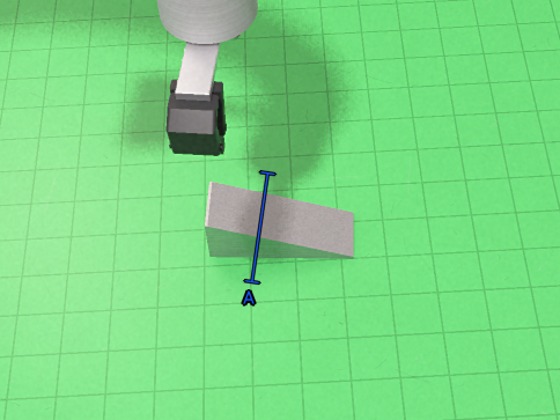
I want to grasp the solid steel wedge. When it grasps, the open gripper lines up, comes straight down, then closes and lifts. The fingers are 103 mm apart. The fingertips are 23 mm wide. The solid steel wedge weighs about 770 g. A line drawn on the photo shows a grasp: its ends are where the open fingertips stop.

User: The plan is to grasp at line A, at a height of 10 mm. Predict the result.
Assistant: It's held firmly, and lifts cleanly.
